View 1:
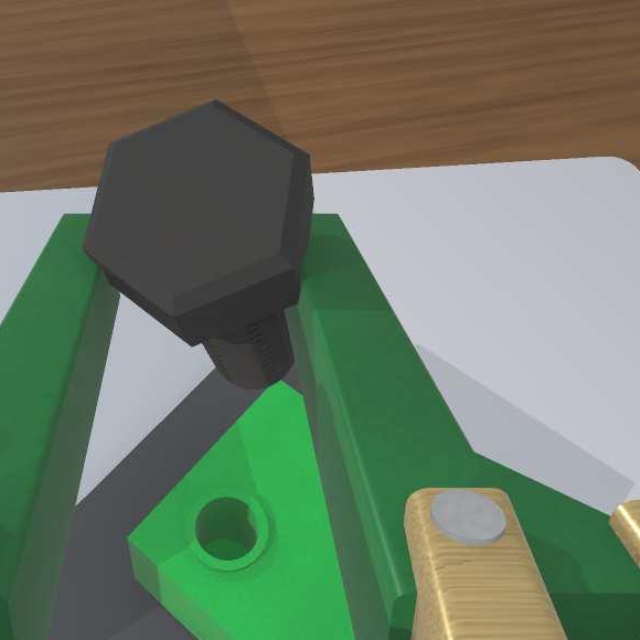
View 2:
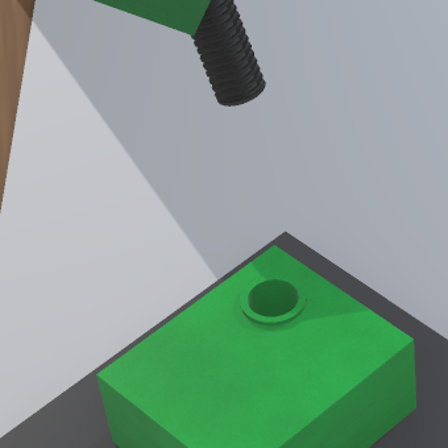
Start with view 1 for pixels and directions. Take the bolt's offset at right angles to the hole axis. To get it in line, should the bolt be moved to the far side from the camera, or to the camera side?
To the far side from the camera, 0.8 mm.
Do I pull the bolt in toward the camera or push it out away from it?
Push it out away from the camera, 0.8 mm.
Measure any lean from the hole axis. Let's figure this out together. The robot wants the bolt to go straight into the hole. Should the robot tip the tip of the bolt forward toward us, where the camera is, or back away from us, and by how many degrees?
Forward toward us, 16 degrees.
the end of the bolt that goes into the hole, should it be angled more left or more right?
left
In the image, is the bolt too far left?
No
